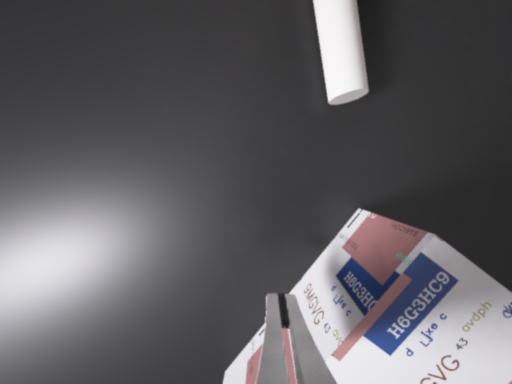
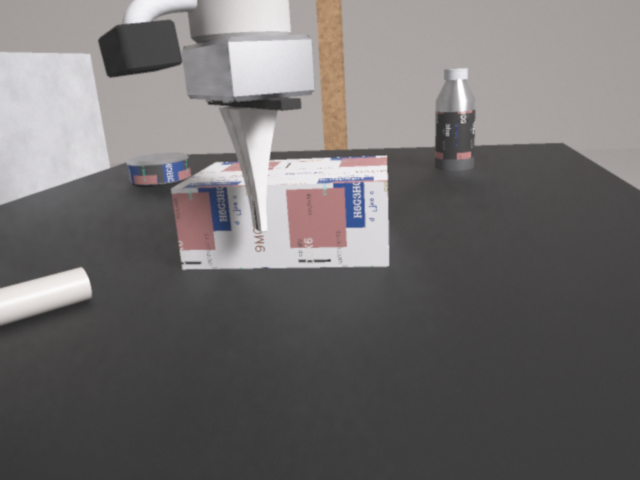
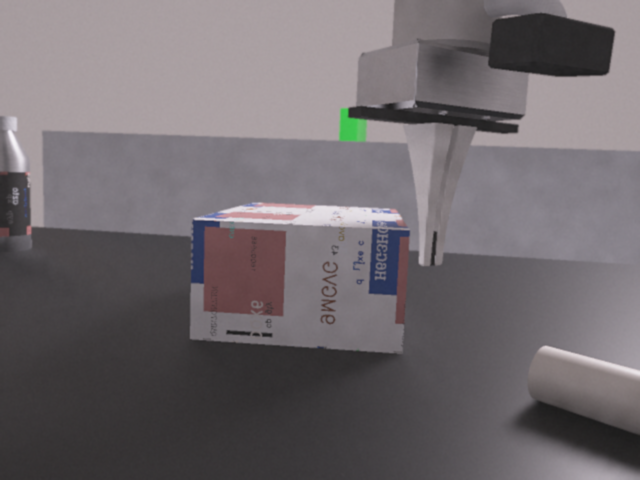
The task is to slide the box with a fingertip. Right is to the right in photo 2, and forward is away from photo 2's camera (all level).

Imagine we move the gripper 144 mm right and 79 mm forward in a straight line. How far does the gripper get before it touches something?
About 16 mm
